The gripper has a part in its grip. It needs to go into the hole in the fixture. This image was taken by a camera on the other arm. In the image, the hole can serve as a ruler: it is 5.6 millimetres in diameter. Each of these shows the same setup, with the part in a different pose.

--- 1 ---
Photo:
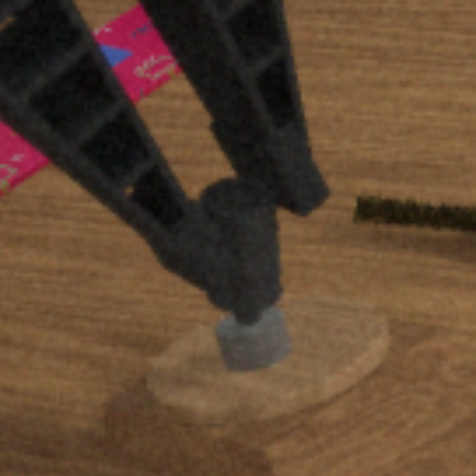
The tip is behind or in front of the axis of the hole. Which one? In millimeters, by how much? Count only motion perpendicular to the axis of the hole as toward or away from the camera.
In front, 4.9 mm
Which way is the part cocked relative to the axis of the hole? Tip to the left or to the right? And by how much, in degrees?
Left, 8.6°

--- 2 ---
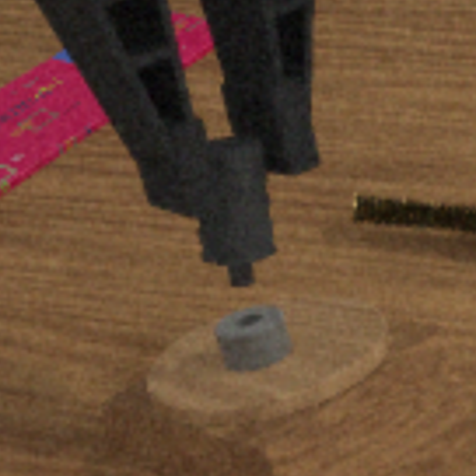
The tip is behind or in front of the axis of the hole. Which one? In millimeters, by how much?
In front, 2.1 mm
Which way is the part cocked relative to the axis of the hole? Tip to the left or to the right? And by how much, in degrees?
Left, 8.1°
